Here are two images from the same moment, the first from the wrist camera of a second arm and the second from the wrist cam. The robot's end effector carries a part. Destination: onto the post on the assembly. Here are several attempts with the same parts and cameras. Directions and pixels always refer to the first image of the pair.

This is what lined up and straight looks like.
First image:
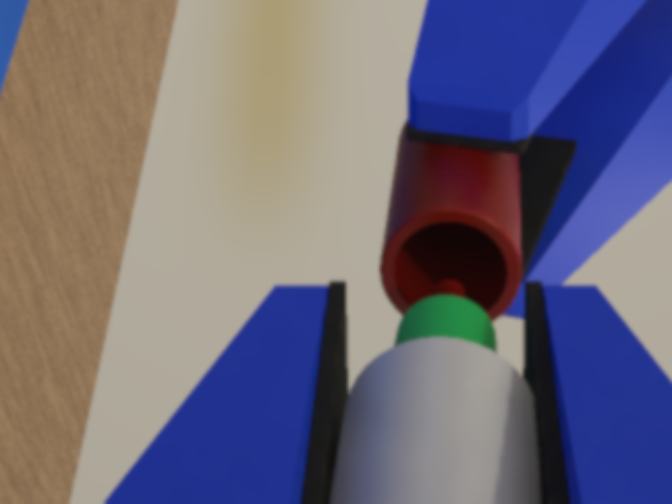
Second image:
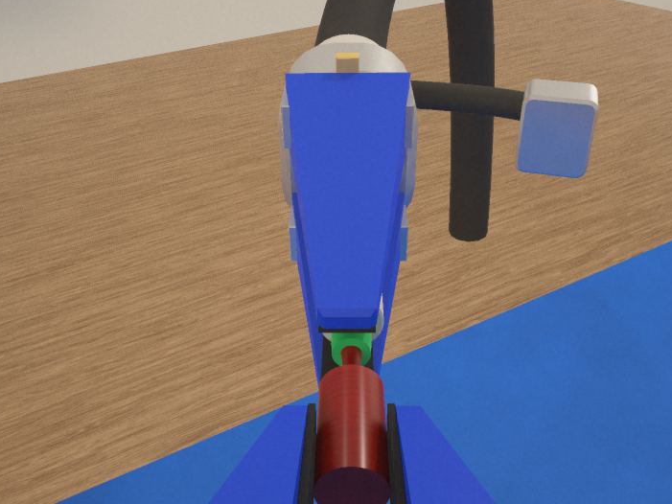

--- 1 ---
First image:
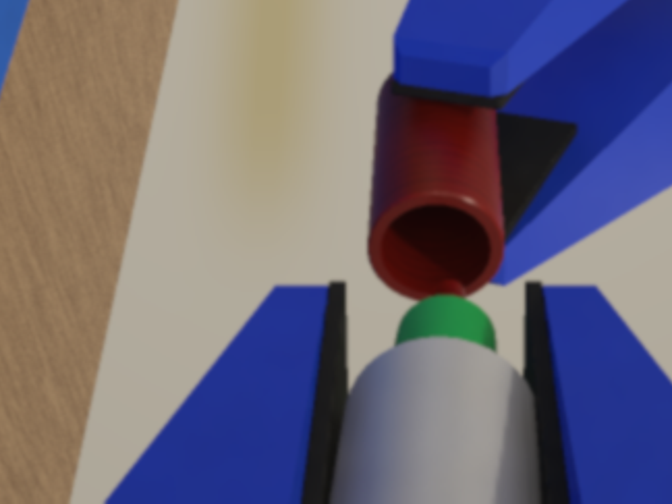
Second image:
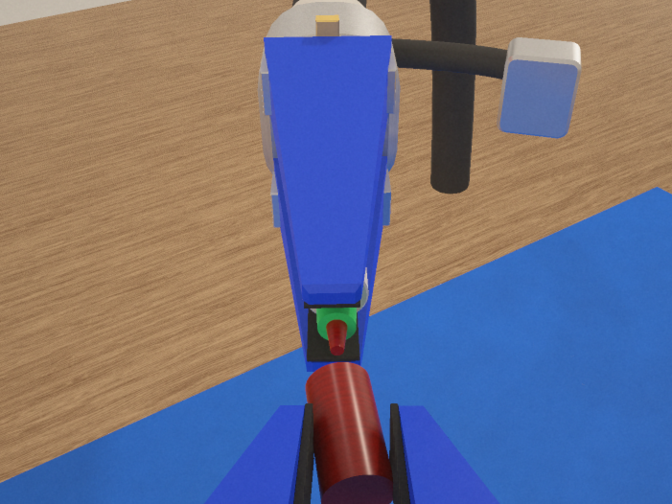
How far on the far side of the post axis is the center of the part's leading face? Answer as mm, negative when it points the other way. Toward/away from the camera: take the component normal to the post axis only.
+0.2
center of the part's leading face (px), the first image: [435, 250]

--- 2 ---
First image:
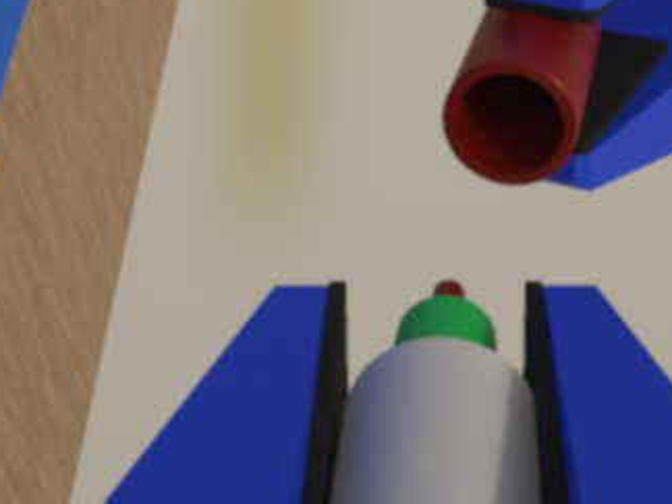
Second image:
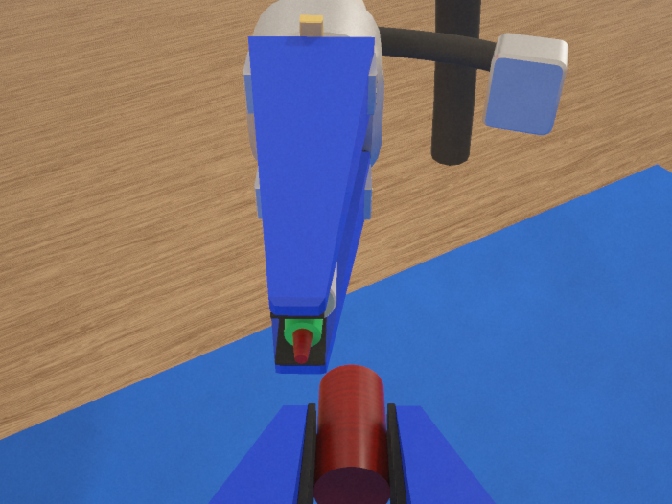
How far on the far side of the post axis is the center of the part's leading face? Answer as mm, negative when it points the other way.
-13.6
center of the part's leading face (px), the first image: [509, 124]

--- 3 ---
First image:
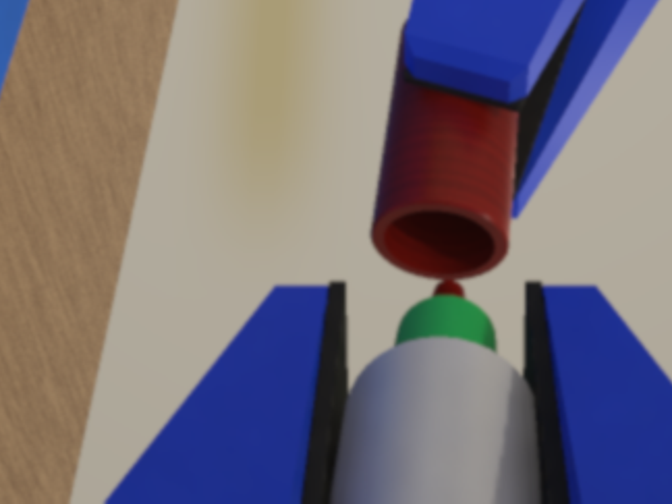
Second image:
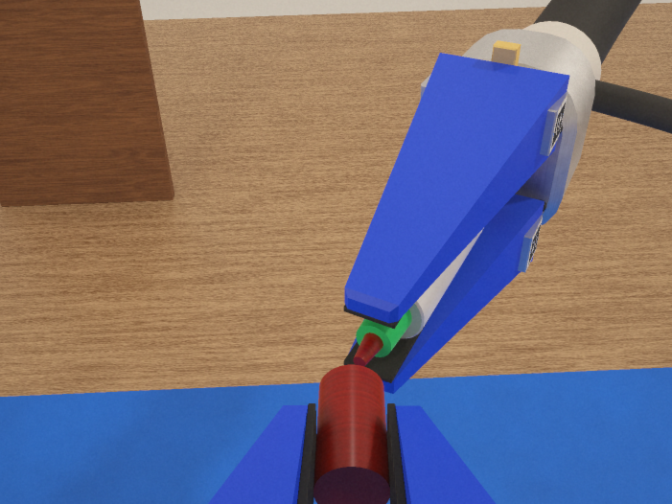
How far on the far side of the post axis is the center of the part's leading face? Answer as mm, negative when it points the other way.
-1.6
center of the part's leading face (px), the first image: [439, 243]

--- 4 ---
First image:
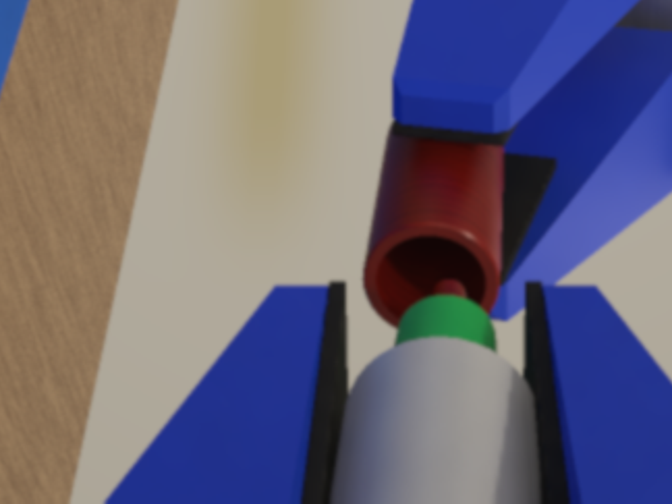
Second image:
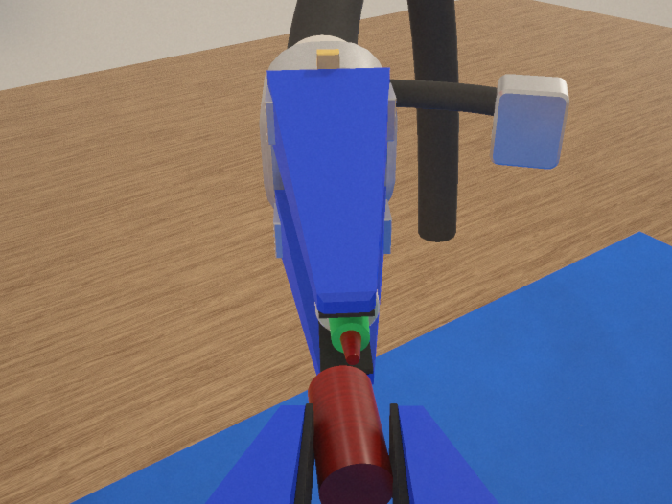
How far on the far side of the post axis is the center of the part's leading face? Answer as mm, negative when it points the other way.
+4.0
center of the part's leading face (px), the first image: [430, 282]
